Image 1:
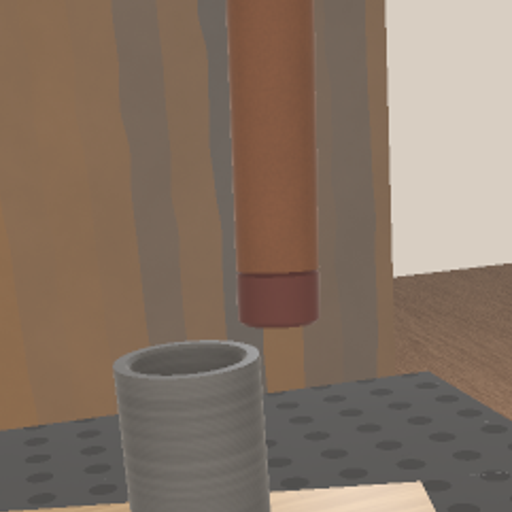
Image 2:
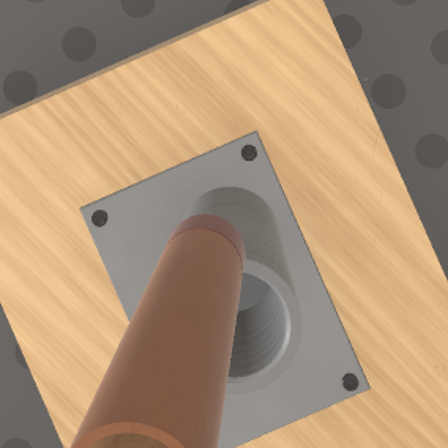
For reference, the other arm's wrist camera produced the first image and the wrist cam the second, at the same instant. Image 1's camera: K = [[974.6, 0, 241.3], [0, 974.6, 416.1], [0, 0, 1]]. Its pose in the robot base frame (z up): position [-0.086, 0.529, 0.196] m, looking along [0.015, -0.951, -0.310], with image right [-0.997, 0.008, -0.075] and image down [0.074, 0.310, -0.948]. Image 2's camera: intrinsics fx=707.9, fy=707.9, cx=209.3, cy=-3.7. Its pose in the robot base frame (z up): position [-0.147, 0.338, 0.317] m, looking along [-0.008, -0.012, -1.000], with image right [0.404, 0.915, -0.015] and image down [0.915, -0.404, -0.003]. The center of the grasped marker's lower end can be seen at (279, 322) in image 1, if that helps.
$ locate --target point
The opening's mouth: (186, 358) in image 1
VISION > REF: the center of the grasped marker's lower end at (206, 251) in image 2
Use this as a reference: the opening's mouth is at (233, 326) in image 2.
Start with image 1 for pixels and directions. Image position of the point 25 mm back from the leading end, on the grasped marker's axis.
(276, 210)
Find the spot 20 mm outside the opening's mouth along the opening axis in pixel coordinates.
(178, 273)
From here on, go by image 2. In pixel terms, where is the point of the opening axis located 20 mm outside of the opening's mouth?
(235, 367)
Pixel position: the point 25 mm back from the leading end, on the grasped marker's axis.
(193, 294)
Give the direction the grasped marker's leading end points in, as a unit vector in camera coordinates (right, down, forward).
[0.10, 0.01, 0.99]
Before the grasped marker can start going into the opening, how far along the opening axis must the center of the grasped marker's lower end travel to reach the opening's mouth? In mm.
7.3 mm
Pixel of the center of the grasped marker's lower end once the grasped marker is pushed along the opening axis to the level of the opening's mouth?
(207, 241)
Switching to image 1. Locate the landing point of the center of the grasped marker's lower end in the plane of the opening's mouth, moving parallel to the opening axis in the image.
(281, 353)
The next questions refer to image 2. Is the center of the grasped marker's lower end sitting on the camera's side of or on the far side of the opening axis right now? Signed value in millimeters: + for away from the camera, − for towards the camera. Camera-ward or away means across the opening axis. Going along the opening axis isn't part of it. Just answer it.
-21.2
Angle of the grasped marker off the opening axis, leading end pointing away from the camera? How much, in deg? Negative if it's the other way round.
0.2
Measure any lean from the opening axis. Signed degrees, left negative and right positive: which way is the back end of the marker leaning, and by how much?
-5.0°
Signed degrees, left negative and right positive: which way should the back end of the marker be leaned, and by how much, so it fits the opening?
+5.0°
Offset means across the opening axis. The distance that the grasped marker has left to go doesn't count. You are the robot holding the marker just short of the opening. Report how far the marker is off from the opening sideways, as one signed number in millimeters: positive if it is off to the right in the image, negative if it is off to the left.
-6.6 mm
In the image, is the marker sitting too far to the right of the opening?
No
